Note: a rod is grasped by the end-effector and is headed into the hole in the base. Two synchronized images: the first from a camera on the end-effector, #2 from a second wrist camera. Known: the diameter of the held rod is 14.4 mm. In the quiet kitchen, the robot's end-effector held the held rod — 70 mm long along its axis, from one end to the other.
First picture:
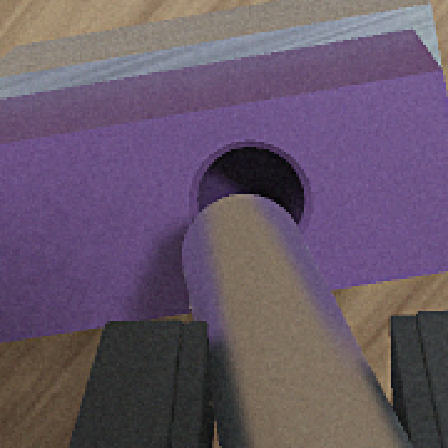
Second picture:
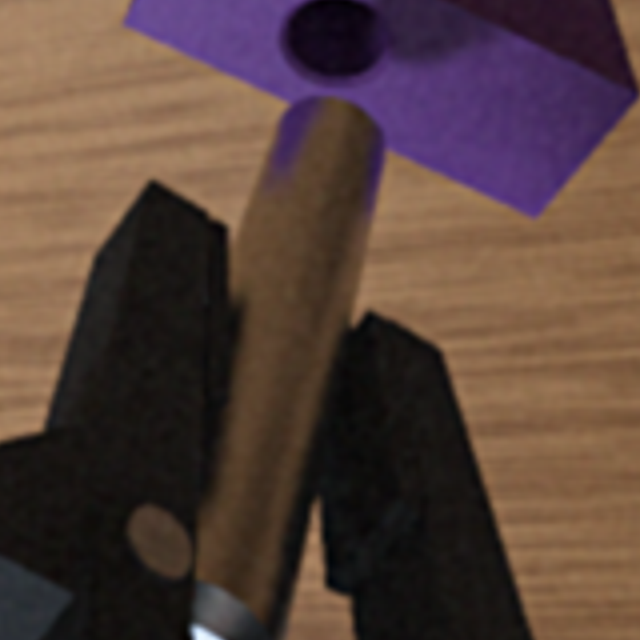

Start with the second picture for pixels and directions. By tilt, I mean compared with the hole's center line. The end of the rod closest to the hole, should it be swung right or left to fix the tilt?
It should be swung left.
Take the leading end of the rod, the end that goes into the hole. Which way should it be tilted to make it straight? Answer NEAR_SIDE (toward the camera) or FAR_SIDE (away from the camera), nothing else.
NEAR_SIDE
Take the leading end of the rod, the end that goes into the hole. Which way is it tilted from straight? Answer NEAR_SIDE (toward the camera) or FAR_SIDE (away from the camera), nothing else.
FAR_SIDE
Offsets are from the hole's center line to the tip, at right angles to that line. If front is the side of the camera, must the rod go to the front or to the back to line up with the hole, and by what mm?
To the front, 0.7 mm.
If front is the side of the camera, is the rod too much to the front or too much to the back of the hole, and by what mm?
Too much to the back, 0.7 mm.
